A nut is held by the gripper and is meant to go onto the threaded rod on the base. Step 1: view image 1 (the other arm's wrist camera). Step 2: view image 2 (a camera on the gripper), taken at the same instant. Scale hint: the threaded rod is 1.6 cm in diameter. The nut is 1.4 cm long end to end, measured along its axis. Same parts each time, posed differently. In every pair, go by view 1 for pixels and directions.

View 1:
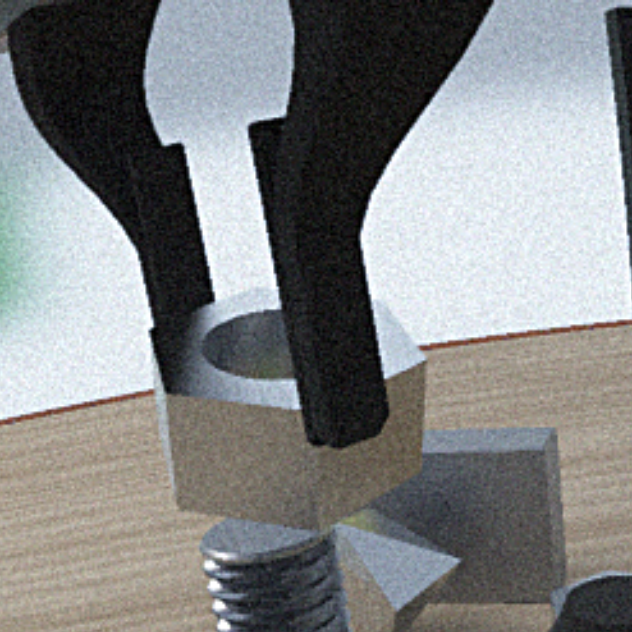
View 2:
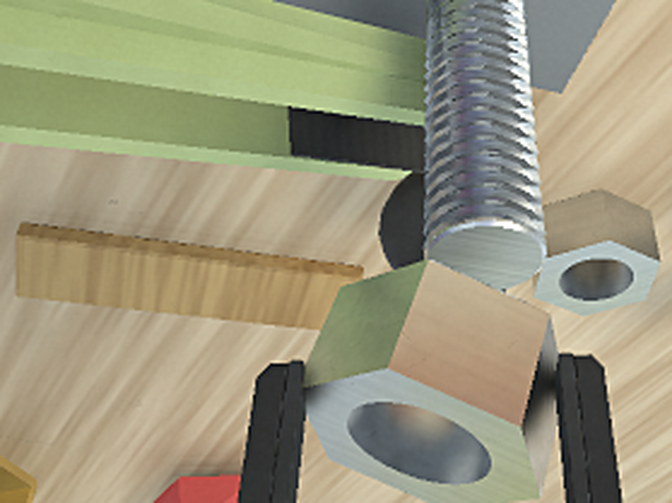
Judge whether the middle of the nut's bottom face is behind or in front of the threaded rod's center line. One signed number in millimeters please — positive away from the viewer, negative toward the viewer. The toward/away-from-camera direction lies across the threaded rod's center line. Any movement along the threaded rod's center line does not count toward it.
-2.6

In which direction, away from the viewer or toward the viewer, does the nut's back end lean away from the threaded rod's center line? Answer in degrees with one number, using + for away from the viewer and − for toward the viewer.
-16

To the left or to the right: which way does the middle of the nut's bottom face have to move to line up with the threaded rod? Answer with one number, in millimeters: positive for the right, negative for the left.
-3.7

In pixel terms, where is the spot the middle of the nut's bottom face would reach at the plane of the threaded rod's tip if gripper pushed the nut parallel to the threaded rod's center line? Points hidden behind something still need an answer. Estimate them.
(299, 529)

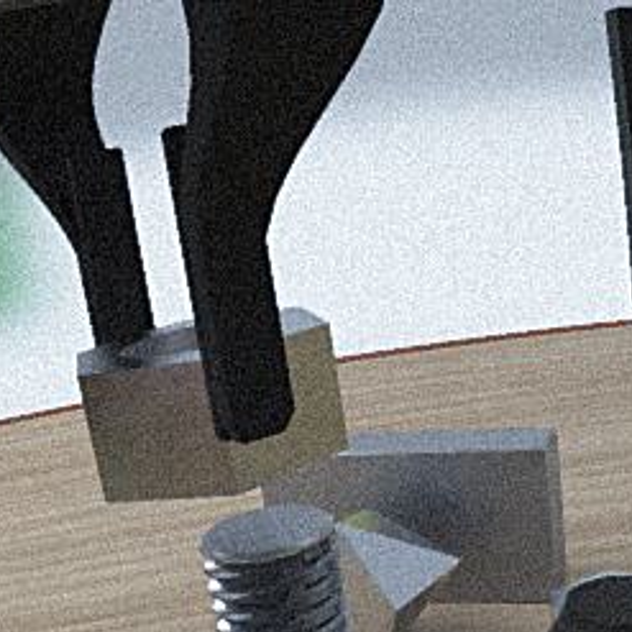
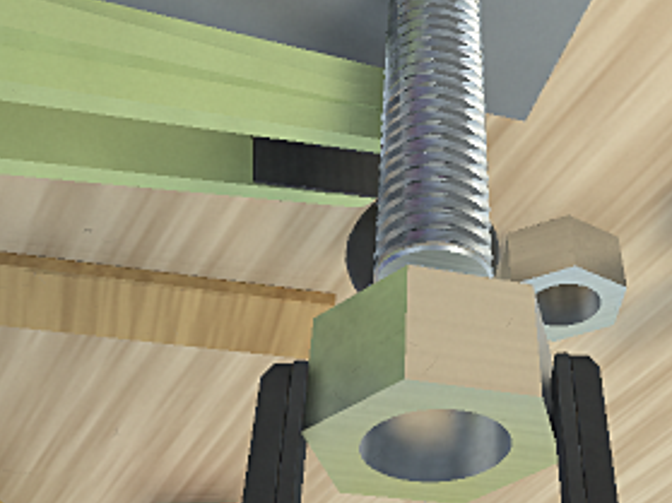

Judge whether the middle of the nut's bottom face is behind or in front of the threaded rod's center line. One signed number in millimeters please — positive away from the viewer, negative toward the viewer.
-1.1

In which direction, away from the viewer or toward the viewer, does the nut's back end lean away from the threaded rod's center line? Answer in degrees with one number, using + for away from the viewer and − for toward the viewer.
0

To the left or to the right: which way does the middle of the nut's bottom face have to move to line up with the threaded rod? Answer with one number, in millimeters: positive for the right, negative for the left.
3.5

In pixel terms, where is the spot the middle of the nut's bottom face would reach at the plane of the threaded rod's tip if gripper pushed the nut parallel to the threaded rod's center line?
(235, 537)

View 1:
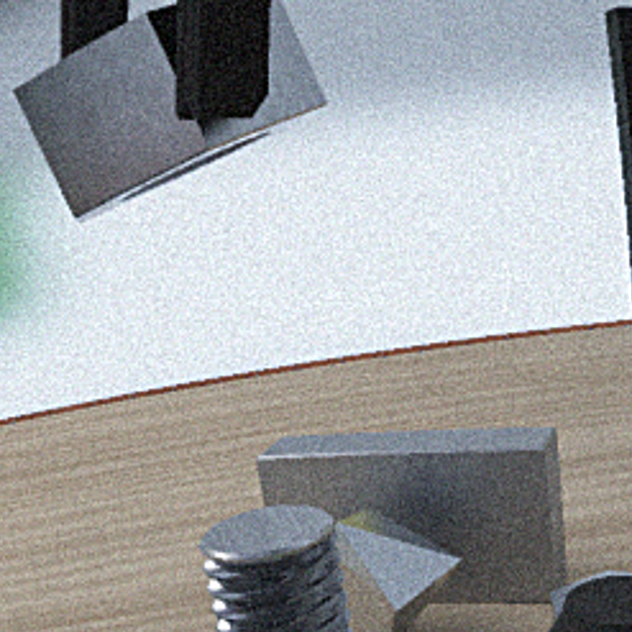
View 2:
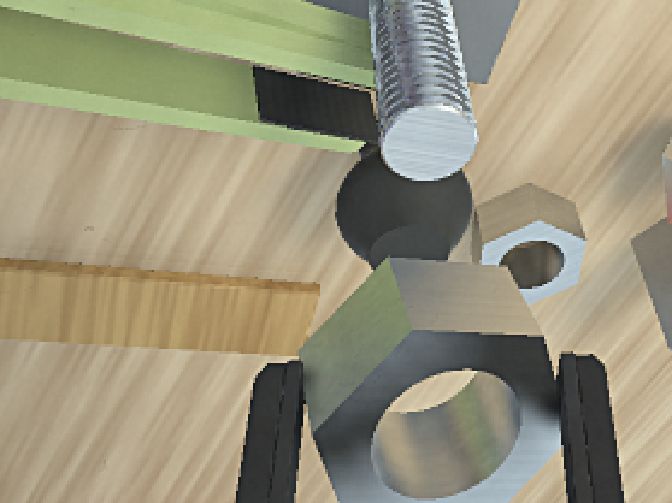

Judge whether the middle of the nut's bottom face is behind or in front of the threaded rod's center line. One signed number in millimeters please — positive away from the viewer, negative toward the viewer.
-5.4

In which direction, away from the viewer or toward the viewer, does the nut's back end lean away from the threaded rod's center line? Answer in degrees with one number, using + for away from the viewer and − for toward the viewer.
3

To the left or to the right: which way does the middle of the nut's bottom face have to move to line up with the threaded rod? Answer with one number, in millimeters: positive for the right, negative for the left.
0.5

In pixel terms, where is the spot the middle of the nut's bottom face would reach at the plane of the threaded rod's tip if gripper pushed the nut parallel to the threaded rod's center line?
(264, 545)

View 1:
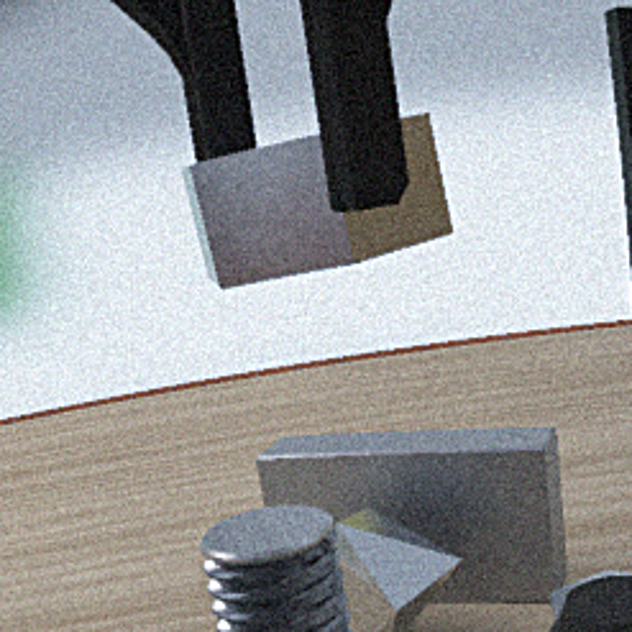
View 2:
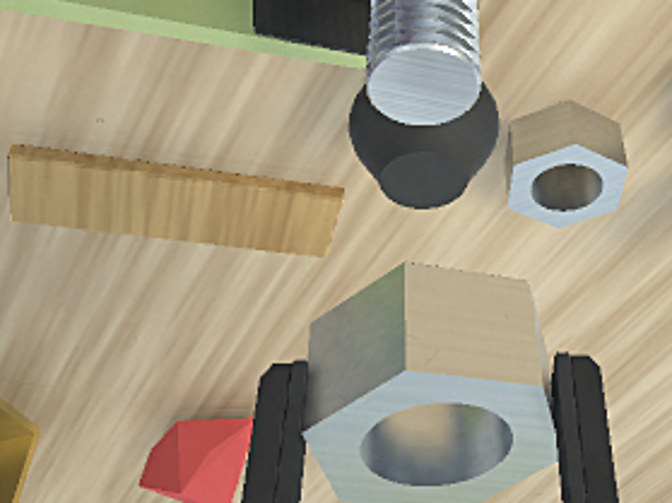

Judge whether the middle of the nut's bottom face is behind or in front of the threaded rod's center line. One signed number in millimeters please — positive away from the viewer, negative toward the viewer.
7.1

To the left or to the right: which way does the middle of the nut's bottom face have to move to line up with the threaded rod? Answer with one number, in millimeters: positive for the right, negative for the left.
-11.7

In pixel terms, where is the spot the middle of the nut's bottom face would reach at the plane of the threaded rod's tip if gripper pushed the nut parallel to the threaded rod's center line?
(361, 491)

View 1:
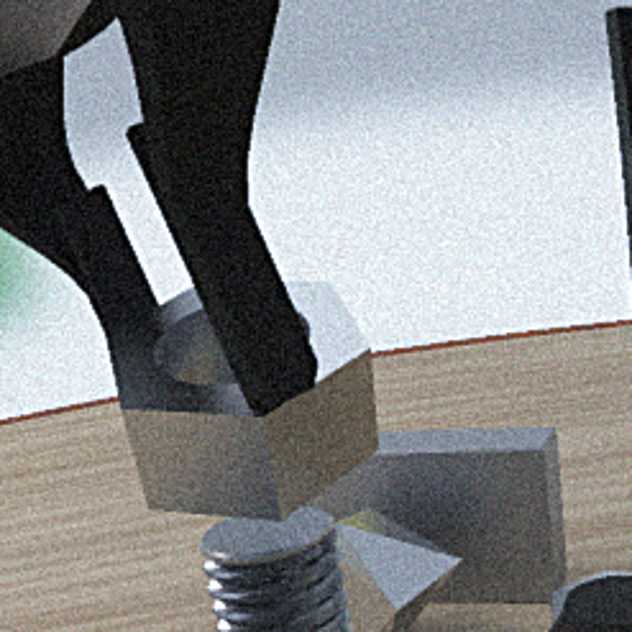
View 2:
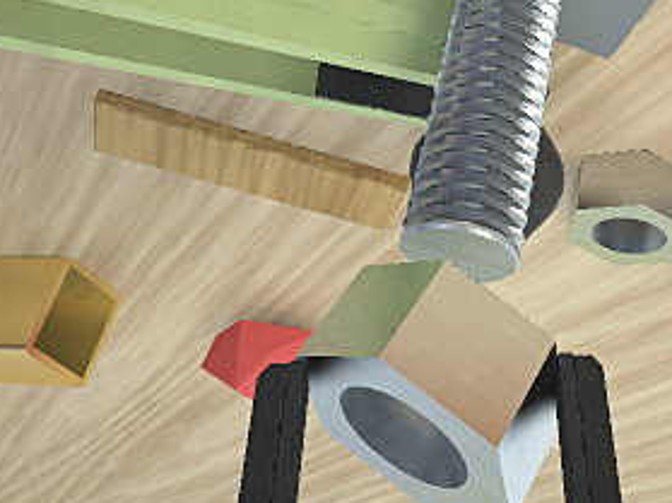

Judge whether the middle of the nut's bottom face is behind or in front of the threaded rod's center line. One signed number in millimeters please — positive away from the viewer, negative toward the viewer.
2.8

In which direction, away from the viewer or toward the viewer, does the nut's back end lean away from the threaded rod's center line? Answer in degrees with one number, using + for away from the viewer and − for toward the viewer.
-22

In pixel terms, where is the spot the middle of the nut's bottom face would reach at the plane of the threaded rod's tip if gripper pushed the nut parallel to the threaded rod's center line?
(264, 520)

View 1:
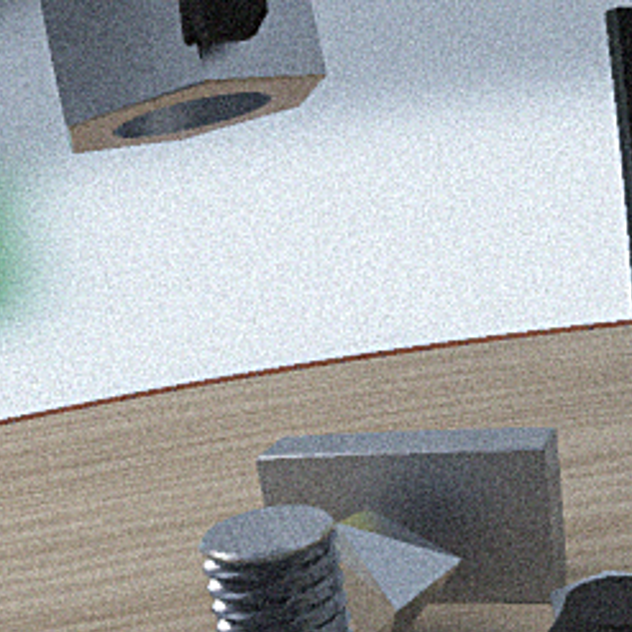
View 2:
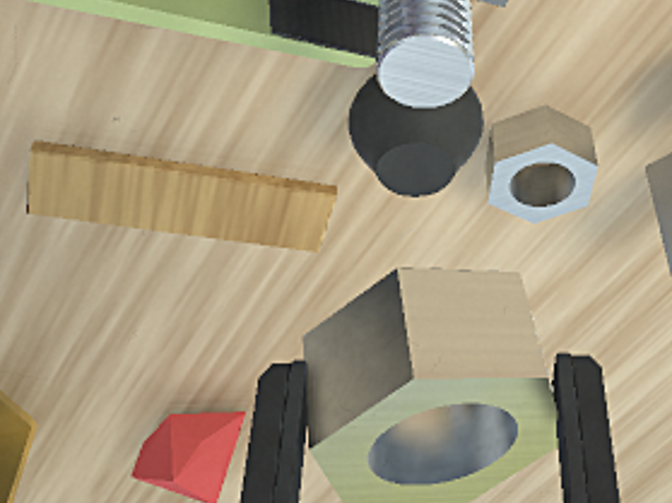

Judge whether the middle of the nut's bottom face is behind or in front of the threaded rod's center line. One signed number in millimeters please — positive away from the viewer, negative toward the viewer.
-0.1

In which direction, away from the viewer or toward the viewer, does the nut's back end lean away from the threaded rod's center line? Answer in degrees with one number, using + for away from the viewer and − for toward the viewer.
8

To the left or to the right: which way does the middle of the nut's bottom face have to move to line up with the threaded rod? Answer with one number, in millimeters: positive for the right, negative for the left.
-0.1

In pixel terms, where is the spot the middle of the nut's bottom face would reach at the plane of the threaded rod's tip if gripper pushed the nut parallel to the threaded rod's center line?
(266, 528)
